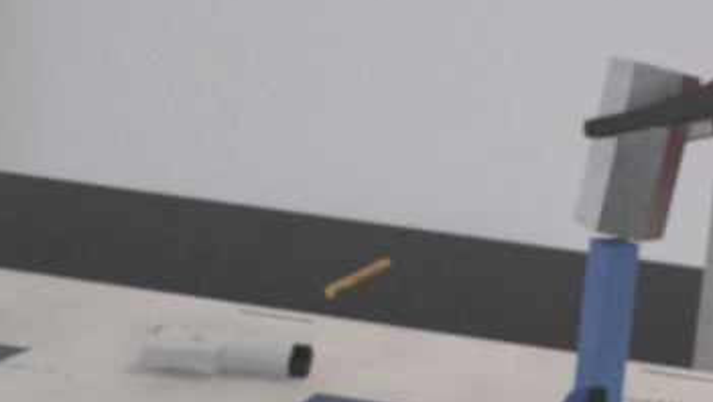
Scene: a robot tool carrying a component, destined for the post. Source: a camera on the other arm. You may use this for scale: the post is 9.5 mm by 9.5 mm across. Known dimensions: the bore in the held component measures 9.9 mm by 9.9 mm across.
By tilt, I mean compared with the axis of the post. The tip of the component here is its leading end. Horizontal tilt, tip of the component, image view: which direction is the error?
Left
